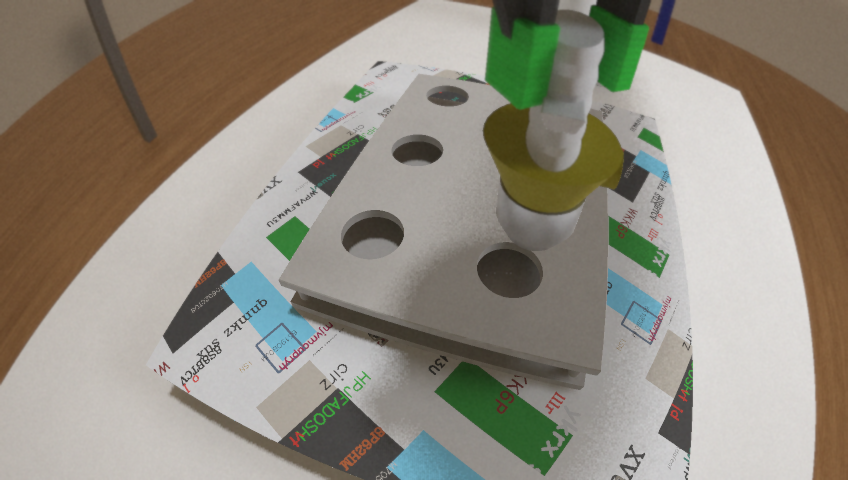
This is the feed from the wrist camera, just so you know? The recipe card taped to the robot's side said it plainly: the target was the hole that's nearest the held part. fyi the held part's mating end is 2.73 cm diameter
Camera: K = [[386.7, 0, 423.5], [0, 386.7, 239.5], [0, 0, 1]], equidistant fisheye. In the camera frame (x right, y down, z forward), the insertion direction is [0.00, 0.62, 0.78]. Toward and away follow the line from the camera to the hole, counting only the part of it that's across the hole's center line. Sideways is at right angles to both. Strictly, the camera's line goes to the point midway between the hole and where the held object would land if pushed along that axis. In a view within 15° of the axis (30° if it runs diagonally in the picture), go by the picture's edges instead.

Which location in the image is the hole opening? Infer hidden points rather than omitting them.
(510, 268)
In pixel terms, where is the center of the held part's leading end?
(533, 228)
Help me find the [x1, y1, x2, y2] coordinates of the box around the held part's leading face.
[505, 207, 560, 250]
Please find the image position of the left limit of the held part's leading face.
(505, 220)
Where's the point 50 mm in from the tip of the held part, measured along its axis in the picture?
(560, 101)
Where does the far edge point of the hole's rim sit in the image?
(518, 244)
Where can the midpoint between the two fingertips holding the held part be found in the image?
(562, 83)
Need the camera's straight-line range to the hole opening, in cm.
15.9 cm
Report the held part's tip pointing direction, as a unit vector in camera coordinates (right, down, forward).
[0.05, 0.63, 0.78]
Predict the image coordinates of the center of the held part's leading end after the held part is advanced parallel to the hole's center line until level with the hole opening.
(516, 277)
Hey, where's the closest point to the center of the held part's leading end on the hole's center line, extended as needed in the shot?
(525, 219)
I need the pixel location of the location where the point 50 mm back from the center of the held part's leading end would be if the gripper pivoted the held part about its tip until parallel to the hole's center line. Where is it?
(570, 102)
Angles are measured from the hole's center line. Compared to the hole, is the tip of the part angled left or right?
Right.
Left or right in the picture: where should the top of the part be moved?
Right
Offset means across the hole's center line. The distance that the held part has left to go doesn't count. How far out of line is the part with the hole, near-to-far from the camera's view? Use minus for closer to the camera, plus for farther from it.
-3 mm
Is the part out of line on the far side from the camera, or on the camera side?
On the camera side, 3 mm.
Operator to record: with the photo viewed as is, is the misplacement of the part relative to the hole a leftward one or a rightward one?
Rightward
